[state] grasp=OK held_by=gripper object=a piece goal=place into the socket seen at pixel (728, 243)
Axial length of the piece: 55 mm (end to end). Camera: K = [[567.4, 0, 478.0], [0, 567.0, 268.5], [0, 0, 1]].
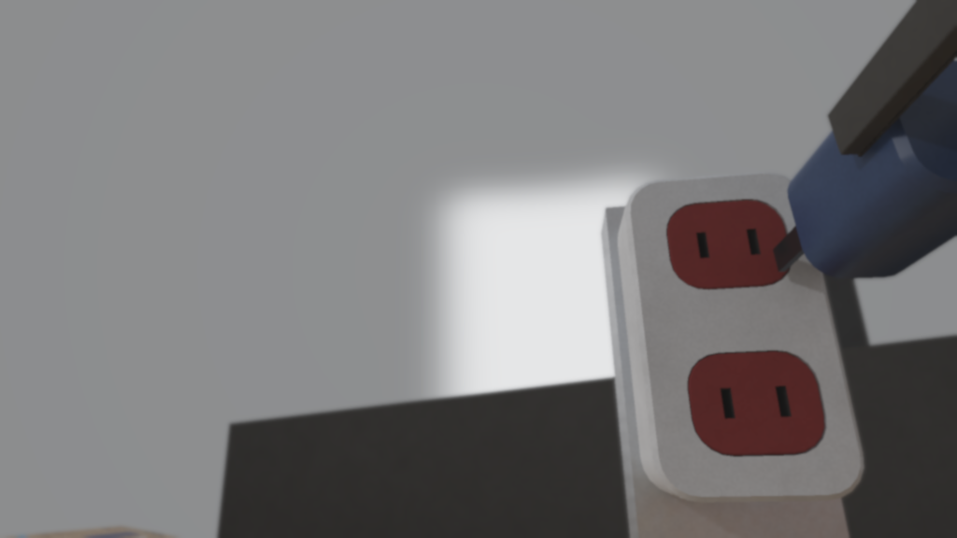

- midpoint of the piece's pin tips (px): (803, 260)
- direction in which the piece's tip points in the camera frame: [0.05, 0.42, 0.91]
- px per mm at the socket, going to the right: 4.0
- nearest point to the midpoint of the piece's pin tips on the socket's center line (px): (729, 241)
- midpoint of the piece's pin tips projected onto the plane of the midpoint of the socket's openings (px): (801, 261)
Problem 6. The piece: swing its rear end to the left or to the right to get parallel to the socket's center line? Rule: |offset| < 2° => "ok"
left
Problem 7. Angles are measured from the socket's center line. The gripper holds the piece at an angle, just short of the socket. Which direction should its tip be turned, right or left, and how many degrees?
Right, 5 degrees
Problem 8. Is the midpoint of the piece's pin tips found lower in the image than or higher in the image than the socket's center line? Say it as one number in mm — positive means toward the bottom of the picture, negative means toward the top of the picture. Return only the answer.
+5.9
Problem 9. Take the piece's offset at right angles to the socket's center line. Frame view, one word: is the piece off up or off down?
down
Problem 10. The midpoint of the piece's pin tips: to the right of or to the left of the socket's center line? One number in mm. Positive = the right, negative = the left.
+17.2
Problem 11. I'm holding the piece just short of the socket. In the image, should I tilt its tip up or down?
Up
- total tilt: 8°
